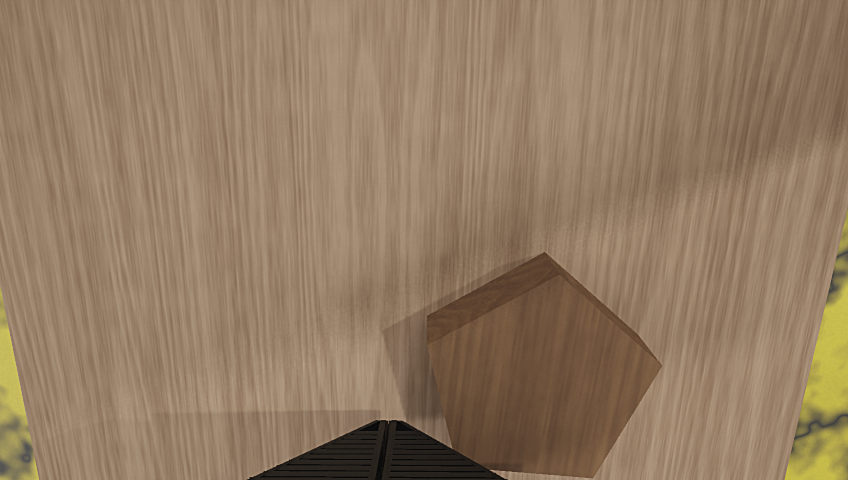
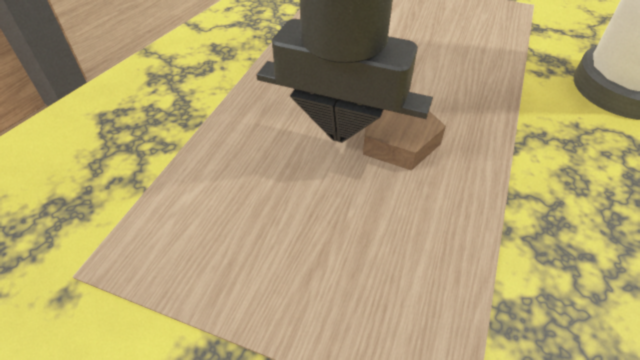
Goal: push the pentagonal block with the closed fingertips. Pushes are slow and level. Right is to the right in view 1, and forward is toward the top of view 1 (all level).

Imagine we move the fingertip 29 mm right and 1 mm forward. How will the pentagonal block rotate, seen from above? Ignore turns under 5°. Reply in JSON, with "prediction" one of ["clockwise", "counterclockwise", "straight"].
{"prediction": "counterclockwise"}
